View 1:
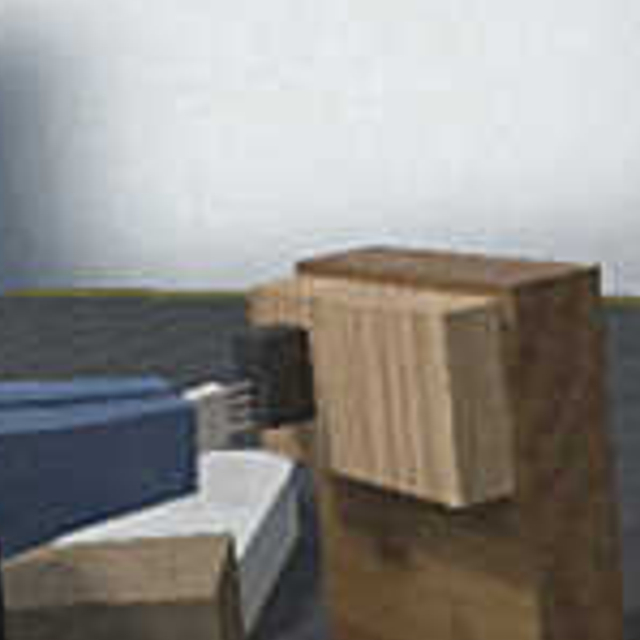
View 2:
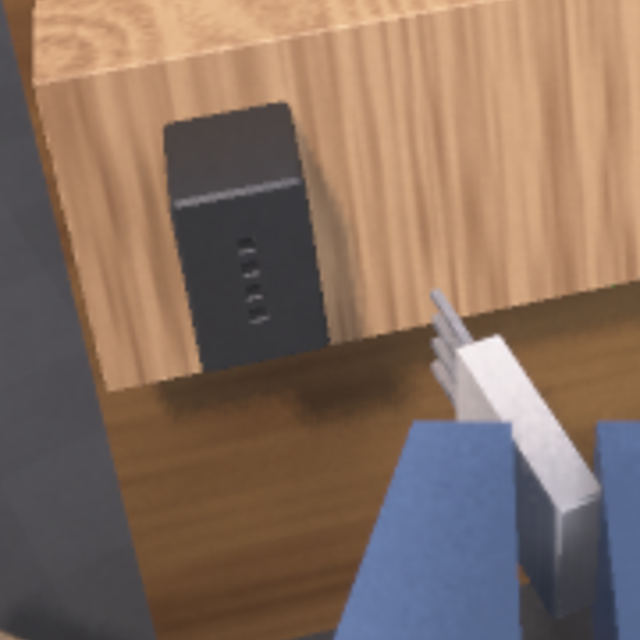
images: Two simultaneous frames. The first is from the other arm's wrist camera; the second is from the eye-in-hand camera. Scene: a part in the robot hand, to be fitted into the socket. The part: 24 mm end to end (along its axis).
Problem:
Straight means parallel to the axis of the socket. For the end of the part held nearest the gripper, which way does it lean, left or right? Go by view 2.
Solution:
right

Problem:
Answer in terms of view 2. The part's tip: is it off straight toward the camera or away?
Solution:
Toward, by 2°.

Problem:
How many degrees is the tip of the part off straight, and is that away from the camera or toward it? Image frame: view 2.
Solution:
2°, toward the camera

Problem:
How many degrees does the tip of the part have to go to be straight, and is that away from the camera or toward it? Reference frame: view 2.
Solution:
2°, away from the camera

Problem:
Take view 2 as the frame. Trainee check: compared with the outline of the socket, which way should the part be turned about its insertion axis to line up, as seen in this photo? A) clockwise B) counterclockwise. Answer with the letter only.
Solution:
B

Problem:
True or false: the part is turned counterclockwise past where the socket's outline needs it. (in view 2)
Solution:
False

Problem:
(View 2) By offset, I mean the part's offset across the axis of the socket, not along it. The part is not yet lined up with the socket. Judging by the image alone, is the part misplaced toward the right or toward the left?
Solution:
Toward the right

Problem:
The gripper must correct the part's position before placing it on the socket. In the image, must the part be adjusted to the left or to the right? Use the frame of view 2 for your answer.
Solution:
To the left

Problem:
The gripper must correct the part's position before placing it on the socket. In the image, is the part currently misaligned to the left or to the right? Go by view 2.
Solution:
To the right
